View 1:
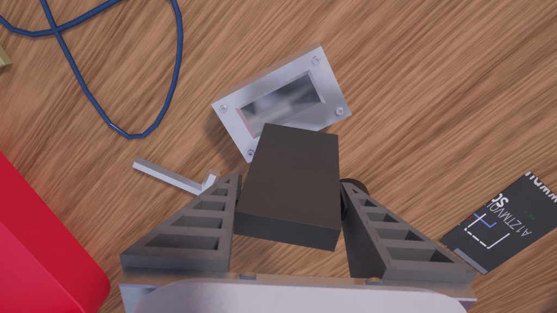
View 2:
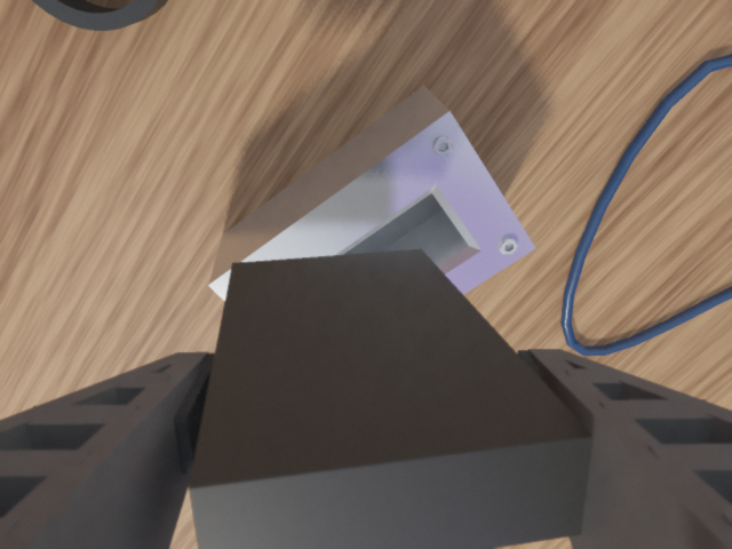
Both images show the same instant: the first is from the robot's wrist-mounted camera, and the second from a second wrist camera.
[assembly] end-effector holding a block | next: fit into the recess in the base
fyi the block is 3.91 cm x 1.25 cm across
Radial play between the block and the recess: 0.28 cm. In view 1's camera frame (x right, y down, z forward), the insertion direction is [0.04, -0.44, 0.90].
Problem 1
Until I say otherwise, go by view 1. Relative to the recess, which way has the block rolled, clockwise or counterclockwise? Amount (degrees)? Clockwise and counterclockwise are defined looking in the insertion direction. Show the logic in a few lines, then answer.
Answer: Across its leading end, its midline runs from (264, 132) to (335, 144)
Matched to the recess, that would run from (268, 150) to (333, 125)
So it's rolled about 35° clockwise
Final answer: 35° clockwise

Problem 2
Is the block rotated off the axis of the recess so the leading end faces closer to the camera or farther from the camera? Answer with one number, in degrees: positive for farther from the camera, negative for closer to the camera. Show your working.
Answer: If it were straight, the block would be seen about 22° from end-on
It's seen about 31° from end-on
Its tail end leans 31 - 22 = 9° farther from the camera, so its leading end points closer to the camera
Final answer: -9

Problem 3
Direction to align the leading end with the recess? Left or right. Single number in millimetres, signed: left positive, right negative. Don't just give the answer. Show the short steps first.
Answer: Leading end at (299, 138), recess at (280, 106)
Gap along the axis ≈ 21.4 mm
Pushed straight in, it lands at (299, 125)
Its miss has a component of 20.3 px right
Scale that way ≈ 1.69 px/mm
Offset = 20.3 / 1.69 = 12.0 mm
Final answer: 12.0

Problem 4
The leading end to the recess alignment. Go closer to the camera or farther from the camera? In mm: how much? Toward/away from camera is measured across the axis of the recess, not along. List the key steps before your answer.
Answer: View 1: leading end at (299, 138), recess at (280, 106)
View 2: leading end at (330, 284), recess at (378, 273)
Let g be the gap along the axis, d the offset away from view 1's camera, and s the offset to the right in view 1
s ≈ 12.0 mm
In view 1 it looks 15.4 mm out along the axis: 0.28 g + 0.95 d - 0.11 s = 15.4
In view 2 it looks -0.4 mm out along the axis: 0.5 g - 0.86 d - 0.12 s = -0.4
Solving: g = 21.5 mm, d = 11.3 mm
Final answer: 11.3 mm closer
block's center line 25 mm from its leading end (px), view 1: (295, 165)
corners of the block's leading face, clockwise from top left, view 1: (265, 122), (338, 134), (333, 154), (263, 142)
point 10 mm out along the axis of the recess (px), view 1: (279, 111)
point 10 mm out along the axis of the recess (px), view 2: (383, 293)
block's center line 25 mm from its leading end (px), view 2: (346, 334)
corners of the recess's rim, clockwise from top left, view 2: (286, 297), (433, 195), (471, 249), (329, 341)
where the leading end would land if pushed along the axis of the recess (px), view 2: (326, 240)

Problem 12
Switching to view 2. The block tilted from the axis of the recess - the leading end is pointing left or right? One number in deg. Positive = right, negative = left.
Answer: -5

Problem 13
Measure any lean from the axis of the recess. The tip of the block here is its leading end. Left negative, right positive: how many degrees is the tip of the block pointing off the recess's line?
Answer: -5°
